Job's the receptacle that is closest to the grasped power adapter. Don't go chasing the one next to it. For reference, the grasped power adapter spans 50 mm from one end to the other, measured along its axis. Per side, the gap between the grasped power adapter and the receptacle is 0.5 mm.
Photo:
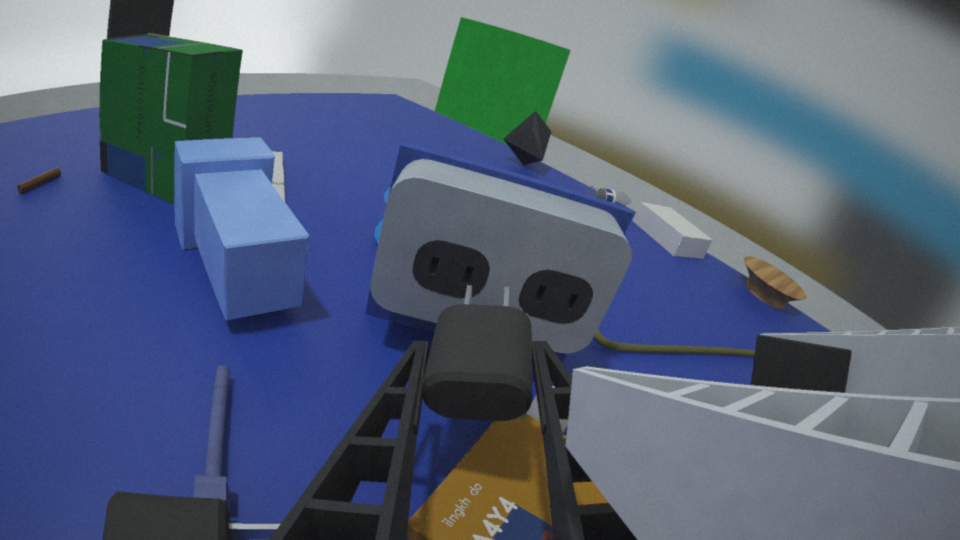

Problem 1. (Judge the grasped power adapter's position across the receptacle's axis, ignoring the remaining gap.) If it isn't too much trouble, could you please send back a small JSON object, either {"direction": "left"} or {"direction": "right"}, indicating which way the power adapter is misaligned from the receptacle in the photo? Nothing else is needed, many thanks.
{"direction": "right"}
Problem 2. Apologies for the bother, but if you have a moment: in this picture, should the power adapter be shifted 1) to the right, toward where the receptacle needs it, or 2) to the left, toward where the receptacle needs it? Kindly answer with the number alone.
2
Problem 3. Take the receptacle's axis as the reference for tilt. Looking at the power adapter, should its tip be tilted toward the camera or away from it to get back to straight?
away
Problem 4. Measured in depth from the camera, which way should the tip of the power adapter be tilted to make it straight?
Away from the camera
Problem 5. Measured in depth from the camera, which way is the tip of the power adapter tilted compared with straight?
Toward the camera
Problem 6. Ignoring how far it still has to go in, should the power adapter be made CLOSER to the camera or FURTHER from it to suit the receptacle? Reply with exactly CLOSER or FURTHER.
CLOSER
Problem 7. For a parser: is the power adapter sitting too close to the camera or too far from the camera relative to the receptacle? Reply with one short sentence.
It is too far from the camera.
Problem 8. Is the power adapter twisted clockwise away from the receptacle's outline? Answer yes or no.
No
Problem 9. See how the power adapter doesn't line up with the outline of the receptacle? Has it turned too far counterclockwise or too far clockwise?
counterclockwise
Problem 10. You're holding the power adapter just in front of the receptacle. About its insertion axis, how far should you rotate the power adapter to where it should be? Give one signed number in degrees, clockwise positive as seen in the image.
+16.0°
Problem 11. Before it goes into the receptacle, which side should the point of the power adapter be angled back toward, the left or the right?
It should be angled back toward the left.
